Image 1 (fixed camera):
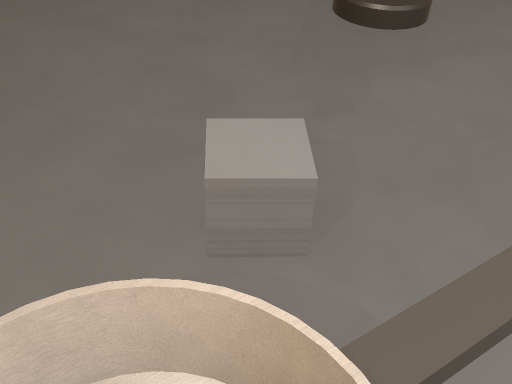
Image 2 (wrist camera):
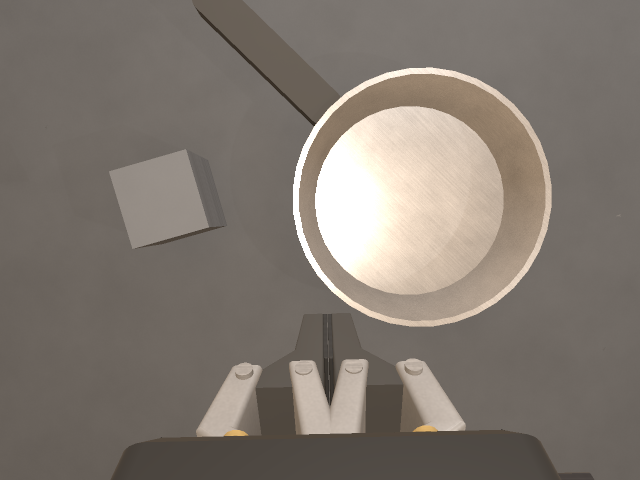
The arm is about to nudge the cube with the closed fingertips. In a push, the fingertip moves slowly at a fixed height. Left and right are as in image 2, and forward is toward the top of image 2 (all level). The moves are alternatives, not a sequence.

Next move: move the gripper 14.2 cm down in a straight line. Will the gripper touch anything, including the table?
Yes.

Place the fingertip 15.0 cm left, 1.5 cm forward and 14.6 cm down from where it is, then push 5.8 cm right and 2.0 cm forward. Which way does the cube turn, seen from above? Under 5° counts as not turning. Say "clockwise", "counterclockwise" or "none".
counterclockwise

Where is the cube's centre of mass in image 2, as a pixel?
(173, 201)

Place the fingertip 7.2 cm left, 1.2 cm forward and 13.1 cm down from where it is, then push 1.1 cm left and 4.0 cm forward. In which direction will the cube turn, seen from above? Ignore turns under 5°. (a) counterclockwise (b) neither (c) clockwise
a

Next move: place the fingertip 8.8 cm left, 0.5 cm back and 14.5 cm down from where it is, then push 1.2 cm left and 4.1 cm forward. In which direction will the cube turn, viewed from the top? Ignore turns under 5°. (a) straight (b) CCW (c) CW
c

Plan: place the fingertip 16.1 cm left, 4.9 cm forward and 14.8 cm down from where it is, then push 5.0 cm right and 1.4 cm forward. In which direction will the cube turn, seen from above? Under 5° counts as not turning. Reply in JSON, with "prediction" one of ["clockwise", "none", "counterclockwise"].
{"prediction": "clockwise"}

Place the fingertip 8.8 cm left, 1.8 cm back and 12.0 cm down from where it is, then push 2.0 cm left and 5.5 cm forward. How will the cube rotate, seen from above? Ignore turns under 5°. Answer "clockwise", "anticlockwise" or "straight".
clockwise

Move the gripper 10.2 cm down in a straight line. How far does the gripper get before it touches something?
All the way
